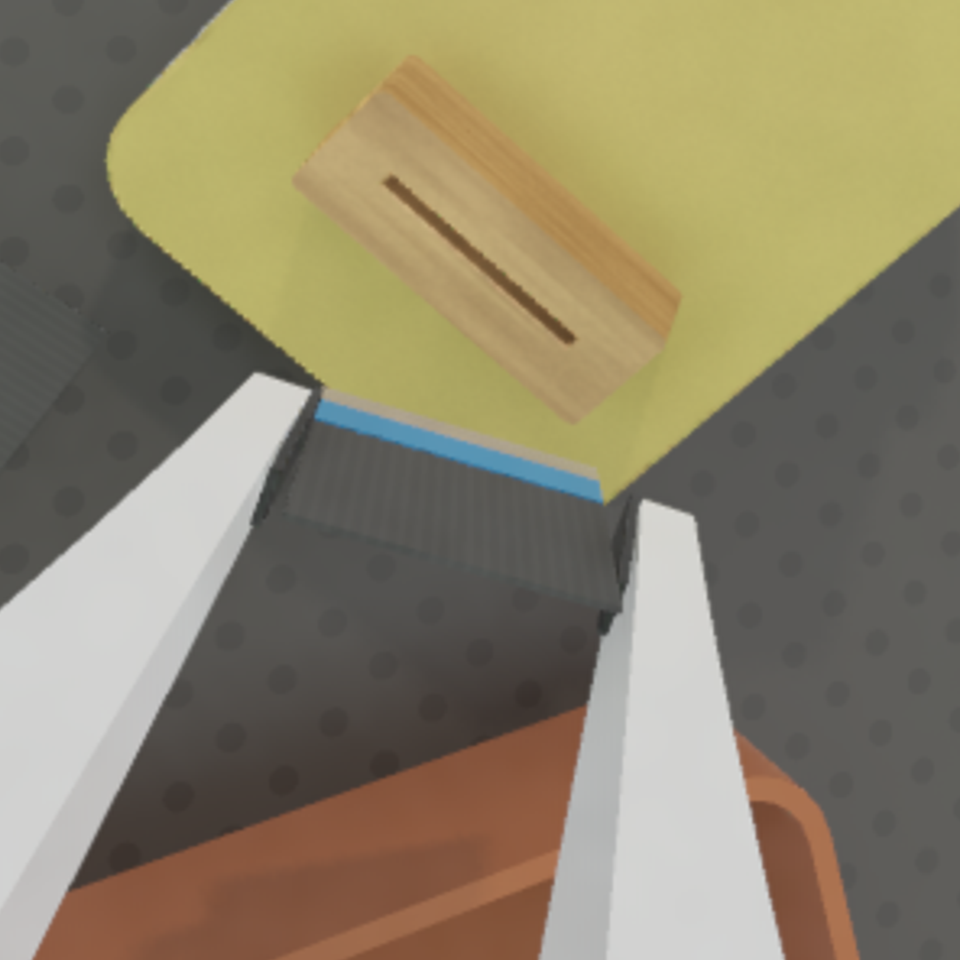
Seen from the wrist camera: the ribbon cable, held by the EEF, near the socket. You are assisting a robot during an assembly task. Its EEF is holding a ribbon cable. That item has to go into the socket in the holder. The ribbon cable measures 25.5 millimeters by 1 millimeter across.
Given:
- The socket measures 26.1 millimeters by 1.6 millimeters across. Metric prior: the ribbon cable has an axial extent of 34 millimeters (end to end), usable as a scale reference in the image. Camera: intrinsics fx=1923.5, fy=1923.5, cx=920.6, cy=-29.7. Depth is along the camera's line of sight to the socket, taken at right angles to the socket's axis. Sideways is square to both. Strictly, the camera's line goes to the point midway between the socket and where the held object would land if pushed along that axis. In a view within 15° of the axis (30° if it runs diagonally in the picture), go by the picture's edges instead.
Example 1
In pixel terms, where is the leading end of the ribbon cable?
[459, 432]
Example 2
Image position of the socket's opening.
[480, 263]
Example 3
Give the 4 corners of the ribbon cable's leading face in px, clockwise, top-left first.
[324, 386], [595, 467], [591, 477], [320, 397]
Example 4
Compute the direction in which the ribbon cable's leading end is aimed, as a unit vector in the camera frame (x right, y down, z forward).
[-0.22, -0.04, 0.97]
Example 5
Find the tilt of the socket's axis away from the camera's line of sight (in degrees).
33°
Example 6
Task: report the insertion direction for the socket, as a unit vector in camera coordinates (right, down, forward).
[0.07, -0.35, 0.94]
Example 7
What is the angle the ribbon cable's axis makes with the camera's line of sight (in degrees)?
16°
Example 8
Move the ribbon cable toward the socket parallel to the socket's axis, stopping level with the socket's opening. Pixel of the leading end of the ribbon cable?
[542, 270]
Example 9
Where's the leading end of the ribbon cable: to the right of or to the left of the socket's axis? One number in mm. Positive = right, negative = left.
6.0
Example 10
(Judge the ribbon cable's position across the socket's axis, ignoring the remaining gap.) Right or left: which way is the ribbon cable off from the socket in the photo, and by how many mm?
Right, 6.0 mm
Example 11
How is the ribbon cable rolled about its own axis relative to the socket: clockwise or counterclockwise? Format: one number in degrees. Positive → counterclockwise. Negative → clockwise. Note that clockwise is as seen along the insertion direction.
23
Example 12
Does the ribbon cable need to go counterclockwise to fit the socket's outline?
No
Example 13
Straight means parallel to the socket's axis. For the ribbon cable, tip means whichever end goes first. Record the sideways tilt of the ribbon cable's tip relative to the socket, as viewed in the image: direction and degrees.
Left, 6°
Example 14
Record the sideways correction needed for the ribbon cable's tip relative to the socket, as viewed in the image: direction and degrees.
Right, 6°
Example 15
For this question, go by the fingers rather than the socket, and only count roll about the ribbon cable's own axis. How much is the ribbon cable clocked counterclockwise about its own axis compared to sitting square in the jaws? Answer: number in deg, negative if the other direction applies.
0
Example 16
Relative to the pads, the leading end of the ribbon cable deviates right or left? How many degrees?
left, 5°
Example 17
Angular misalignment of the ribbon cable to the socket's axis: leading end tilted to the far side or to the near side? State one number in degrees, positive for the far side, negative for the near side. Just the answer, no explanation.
24
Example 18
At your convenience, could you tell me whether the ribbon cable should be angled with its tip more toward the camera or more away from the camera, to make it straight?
Toward
